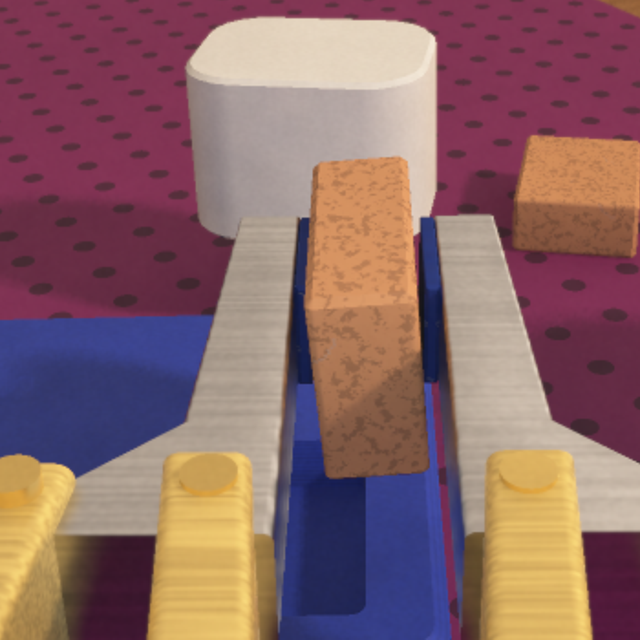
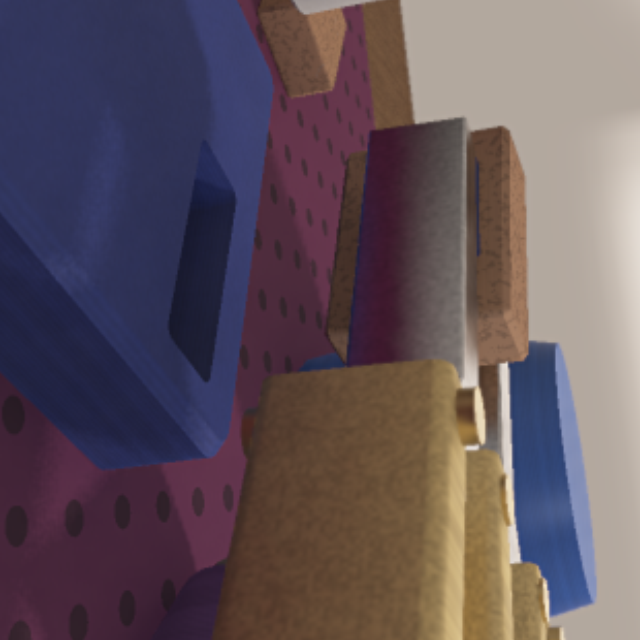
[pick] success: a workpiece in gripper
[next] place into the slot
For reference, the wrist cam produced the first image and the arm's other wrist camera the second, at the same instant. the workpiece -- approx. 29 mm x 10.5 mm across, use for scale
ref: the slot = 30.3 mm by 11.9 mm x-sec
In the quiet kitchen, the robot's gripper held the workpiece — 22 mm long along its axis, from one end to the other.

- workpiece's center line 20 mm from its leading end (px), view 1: x=361, y=236
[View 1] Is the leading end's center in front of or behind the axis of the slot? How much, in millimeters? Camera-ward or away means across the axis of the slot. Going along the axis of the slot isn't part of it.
behind, 1.5 mm
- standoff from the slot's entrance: 15.9 mm
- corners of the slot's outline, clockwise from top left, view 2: x=202, y=134, x=237, y=195, x=208, y=388, x=166, y=332
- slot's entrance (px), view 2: x=205, y=256
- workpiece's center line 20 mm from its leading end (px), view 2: x=504, y=239
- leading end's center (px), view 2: x=348, y=262
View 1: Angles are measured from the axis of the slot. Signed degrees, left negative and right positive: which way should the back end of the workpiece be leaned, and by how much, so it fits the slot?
+3°
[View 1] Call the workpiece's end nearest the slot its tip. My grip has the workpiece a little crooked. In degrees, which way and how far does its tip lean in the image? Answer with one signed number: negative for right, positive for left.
-3°
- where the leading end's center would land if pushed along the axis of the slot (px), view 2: x=230, y=281
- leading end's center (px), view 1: x=376, y=393
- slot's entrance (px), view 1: x=313, y=520
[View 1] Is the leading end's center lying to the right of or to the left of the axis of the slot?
right
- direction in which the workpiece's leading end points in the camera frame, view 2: [-0.95, 0.15, 0.27]
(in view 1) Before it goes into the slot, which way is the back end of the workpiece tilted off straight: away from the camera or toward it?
The back end is tilted 3° toward the camera.
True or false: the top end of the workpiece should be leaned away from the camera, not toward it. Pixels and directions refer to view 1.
True
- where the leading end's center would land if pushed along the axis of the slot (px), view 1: x=379, y=508
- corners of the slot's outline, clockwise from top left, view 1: x=268, y=441, x=365, y=439, x=365, y=614, x=250, y=616
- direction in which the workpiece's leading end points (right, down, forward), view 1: [0.08, 0.87, 0.49]
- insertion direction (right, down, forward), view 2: [-0.97, 0.15, 0.19]
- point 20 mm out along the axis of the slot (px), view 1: x=305, y=371
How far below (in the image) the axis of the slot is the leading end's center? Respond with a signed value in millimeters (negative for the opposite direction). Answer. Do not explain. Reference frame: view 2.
3.6
